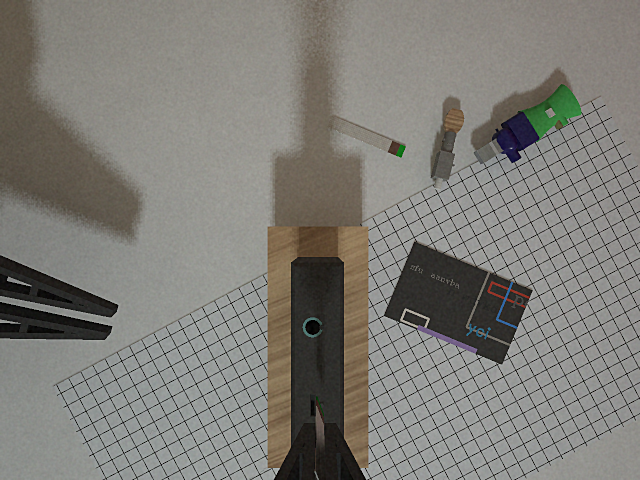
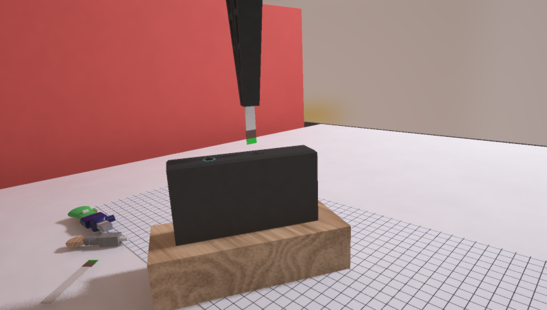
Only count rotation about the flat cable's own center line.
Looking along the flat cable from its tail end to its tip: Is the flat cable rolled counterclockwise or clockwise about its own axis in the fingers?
Counterclockwise
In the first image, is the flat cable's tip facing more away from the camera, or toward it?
Away
